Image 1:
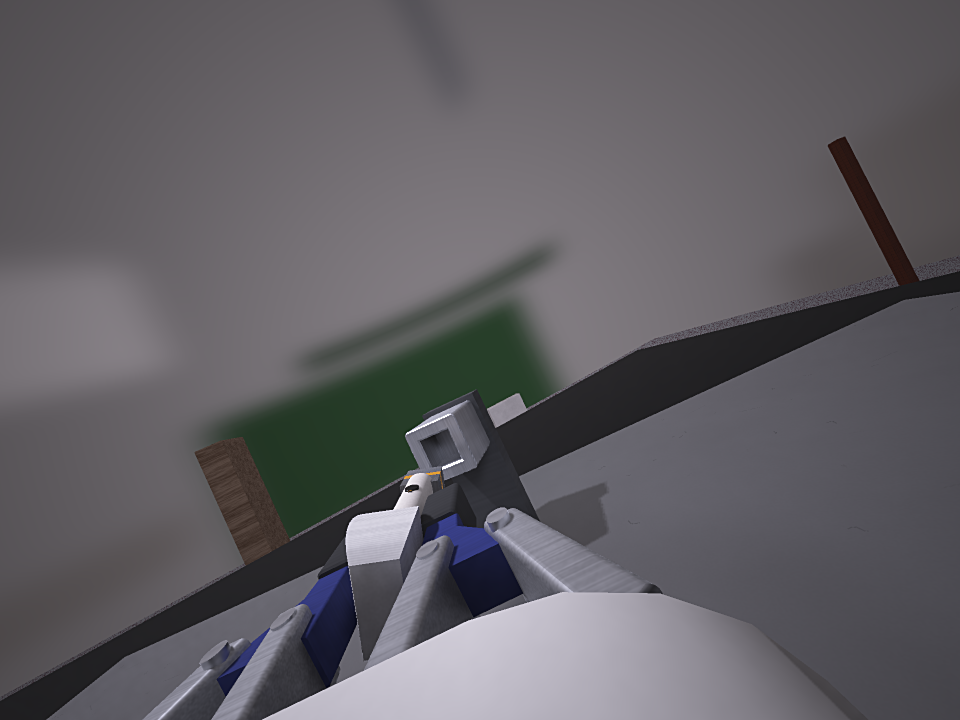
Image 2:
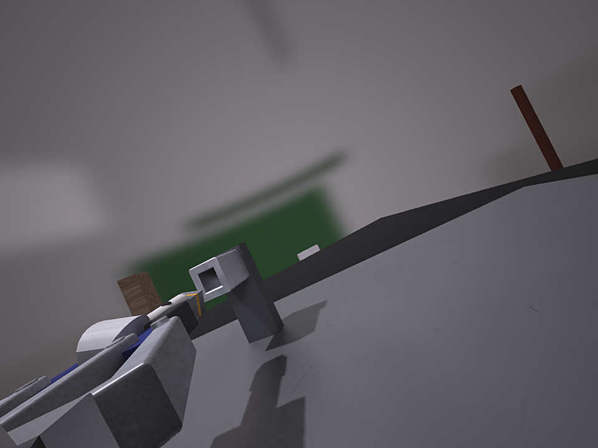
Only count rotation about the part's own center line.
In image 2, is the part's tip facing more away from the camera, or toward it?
Away
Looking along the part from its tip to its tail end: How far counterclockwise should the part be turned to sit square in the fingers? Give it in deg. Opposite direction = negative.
-17.8
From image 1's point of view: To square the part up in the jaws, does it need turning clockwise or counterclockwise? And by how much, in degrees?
17.8° counterclockwise
